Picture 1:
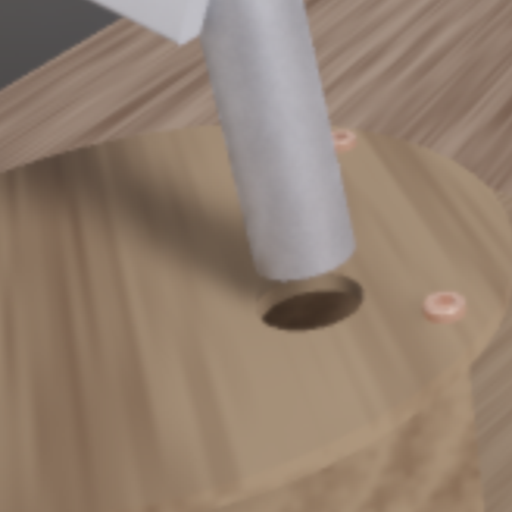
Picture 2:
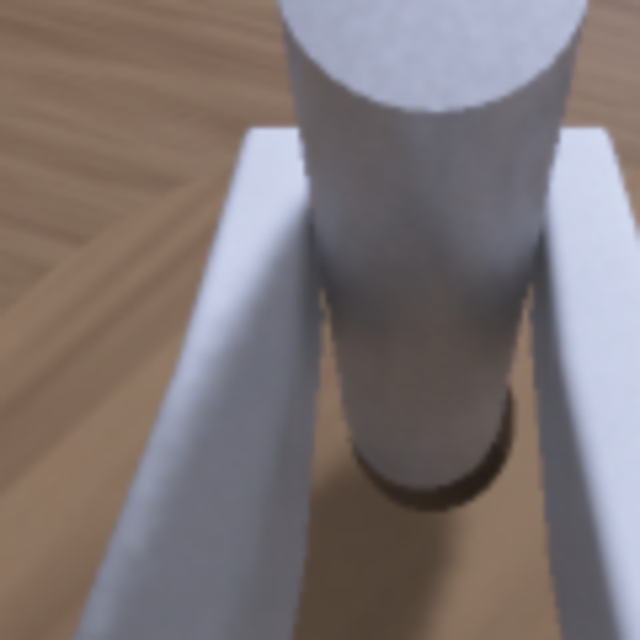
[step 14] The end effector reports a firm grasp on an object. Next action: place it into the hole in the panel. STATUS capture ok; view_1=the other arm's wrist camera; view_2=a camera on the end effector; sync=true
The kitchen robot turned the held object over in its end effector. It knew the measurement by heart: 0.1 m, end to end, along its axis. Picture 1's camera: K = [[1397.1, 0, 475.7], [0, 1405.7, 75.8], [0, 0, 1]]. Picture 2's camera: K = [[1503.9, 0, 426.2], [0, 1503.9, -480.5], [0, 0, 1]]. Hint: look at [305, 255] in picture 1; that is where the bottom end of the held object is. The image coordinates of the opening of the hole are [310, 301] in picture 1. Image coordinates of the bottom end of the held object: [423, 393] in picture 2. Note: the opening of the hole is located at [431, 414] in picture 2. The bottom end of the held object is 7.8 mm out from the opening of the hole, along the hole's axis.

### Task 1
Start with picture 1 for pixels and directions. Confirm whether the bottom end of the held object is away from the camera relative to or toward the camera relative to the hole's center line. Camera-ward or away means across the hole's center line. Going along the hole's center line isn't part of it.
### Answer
Away

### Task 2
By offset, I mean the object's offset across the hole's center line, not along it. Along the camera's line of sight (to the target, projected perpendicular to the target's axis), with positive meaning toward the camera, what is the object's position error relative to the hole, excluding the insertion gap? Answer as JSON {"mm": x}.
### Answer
{"mm": -1.0}

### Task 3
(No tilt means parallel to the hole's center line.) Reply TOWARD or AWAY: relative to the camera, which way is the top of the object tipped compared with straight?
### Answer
AWAY

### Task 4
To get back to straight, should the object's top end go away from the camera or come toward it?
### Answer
Toward

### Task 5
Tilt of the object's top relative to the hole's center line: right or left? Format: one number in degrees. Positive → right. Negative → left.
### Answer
-4

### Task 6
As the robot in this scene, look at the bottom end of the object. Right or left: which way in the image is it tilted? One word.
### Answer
right
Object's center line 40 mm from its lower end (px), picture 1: [250, 16]
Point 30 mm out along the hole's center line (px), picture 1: [284, 130]
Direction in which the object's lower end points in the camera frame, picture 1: [0.16, 0.93, 0.33]
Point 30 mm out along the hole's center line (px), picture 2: [437, 310]
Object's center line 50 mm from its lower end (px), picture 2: [426, 244]
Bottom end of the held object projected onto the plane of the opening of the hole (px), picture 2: [422, 418]
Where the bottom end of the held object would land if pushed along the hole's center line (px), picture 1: [311, 297]
